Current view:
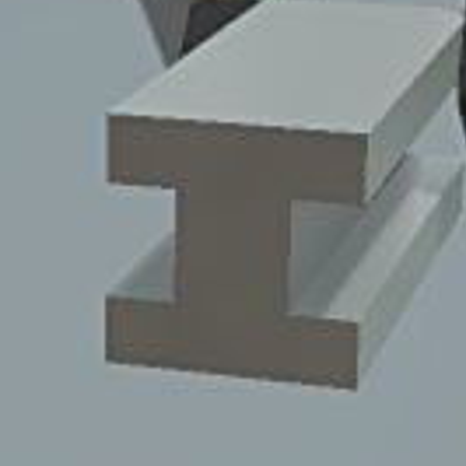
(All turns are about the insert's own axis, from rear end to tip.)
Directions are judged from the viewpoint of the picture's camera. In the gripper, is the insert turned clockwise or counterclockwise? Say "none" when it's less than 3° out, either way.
Clockwise
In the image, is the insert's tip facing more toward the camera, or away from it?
Toward
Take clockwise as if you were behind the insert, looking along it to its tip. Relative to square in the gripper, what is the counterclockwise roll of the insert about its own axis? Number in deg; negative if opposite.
9
